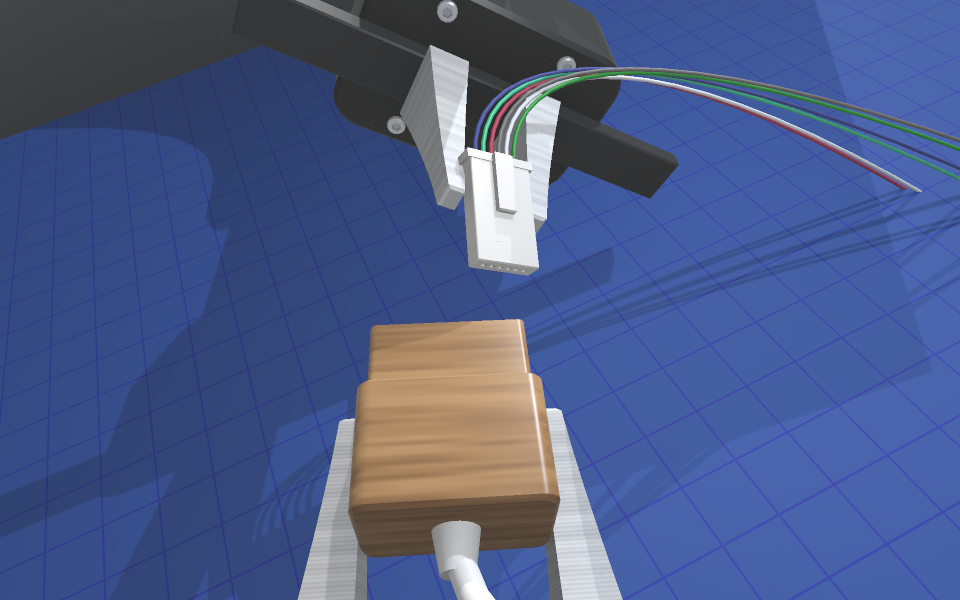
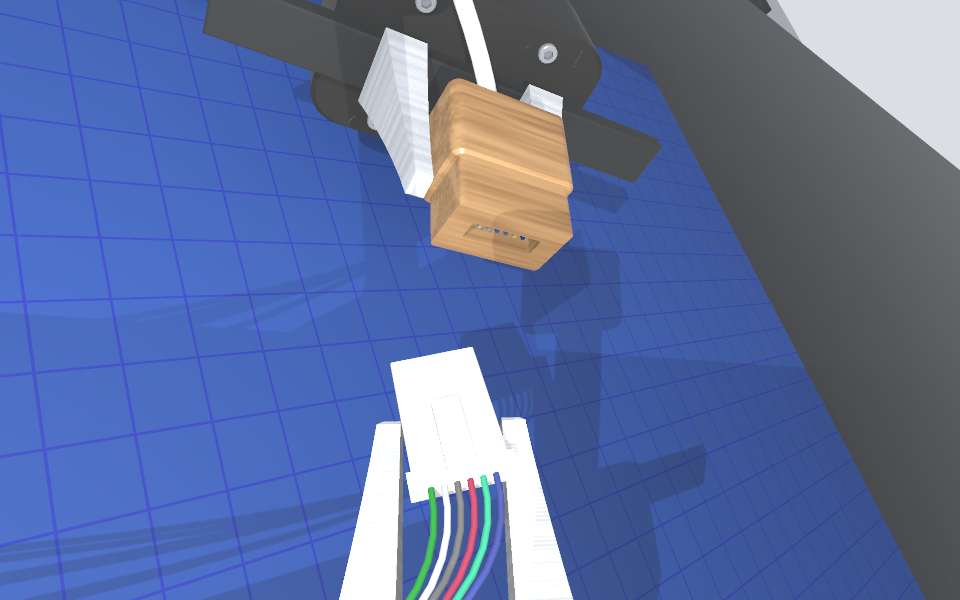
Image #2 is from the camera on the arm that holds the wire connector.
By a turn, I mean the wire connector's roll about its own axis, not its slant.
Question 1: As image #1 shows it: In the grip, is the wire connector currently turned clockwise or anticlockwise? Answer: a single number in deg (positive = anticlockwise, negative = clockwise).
-3
